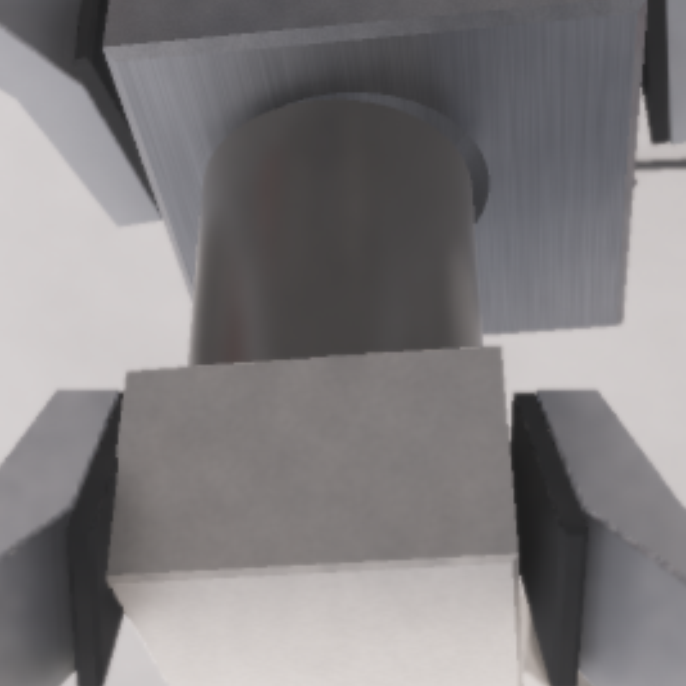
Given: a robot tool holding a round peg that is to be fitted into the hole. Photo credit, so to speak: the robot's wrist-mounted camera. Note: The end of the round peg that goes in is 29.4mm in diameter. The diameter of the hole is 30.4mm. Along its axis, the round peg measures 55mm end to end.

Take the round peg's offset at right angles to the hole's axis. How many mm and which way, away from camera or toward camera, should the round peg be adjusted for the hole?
2.5 mm away from the camera.
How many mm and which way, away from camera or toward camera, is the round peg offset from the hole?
2.5 mm toward the camera.
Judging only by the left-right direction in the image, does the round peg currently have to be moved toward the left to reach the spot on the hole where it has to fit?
No
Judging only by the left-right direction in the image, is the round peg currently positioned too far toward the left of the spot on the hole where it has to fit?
Yes
